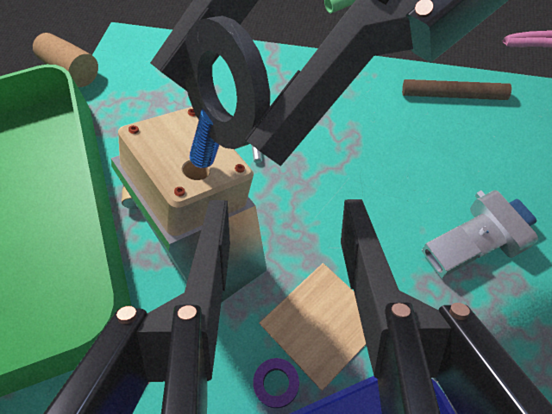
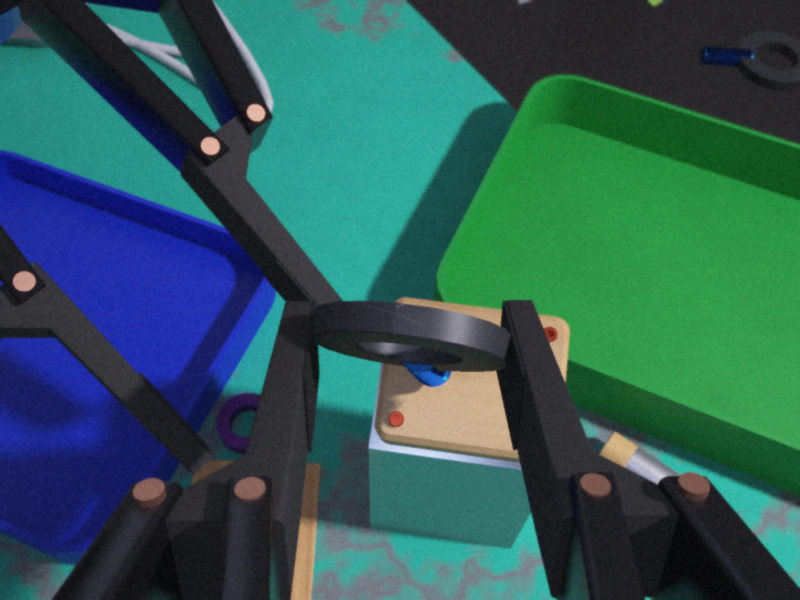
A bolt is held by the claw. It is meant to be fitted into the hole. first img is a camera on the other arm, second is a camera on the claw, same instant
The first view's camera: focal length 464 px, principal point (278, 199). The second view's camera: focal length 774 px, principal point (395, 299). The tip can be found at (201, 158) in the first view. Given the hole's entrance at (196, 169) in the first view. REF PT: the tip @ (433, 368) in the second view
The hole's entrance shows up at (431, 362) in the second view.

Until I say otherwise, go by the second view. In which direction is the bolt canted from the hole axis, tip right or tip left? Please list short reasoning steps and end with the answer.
Tip at (433, 368)
50 mm back along its center line: (402, 328)
If it were straight, that would be at (439, 327)
The difference has a component of 37.2 px left
At about 5.16 px/mm, that's 37.2 / 5.16 = 7.2 mm
Its rear end leans asin(7.2 / 50) = 8° that way, so its tip points right
=> right

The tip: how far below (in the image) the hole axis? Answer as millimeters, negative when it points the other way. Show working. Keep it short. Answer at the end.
Tip at (433, 368), hole at (431, 362)
Gap along the axis ≈ 4.8 mm
Pushed straight in, it lands at (432, 371)
Its miss has a component of 8.7 px down in the image
Scale that way ≈ 3.77 px/mm
Offset = 8.7 / 3.77 = 2.3 mm
=> 2.3

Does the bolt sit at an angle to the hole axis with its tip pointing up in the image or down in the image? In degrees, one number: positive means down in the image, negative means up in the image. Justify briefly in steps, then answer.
Tip at (433, 368)
50 mm back along its center line: (402, 328)
If it were straight, that would be at (439, 327)
The difference has a component of 0.7 px down in the image
At about 5.05 px/mm, that's 0.7 / 5.05 = 0.1 mm
Its rear end leans asin(0.1 / 50) = 0° that way
=> 0
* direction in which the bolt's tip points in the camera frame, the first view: [-0.31, 0.54, 0.78]
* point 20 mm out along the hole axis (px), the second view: (433, 348)
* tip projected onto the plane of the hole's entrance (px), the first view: (200, 167)
